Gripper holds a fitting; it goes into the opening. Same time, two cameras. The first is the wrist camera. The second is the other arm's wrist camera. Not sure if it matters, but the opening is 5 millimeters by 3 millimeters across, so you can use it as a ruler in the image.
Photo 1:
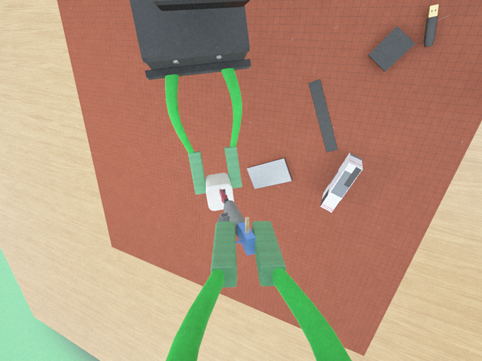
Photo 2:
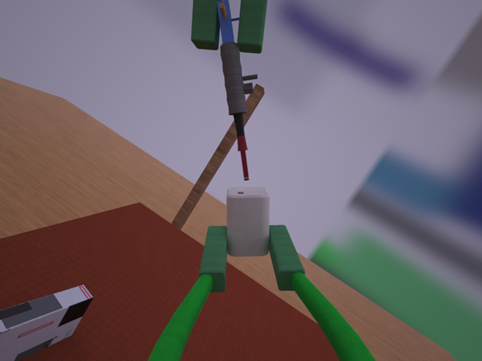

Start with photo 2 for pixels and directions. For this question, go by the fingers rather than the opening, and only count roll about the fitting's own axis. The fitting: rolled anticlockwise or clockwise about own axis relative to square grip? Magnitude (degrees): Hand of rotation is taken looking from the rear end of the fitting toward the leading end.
Can't tell exactly from this view: probably between 18° clockwise and 32° anticlockwise. I'd look again from closer, or from another side.

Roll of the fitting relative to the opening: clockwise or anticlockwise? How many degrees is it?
Unclear from this view: probably between 43° clockwise and 7° anticlockwise. I'd look again from closer, or from another side.

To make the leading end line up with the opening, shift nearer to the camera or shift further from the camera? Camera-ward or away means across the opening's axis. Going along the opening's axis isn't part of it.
Further

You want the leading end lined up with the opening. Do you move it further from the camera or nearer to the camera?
Further

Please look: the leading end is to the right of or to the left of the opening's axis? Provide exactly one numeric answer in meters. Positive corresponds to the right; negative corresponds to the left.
0.003

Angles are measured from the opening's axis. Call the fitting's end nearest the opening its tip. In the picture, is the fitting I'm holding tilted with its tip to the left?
No
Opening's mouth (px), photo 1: (224, 191)
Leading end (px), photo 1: (220, 191)
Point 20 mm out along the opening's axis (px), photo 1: (226, 201)
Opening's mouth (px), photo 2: (240, 192)
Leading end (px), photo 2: (246, 179)
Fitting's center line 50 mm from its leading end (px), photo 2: (233, 76)
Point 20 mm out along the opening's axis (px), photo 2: (240, 155)
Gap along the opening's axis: 0.008 m
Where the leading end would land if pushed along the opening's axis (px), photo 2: (246, 194)
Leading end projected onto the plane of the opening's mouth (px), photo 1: (219, 188)

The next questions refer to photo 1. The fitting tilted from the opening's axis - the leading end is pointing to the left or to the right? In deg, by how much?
Left, 7°

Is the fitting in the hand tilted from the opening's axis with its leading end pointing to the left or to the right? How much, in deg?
Left, 7°
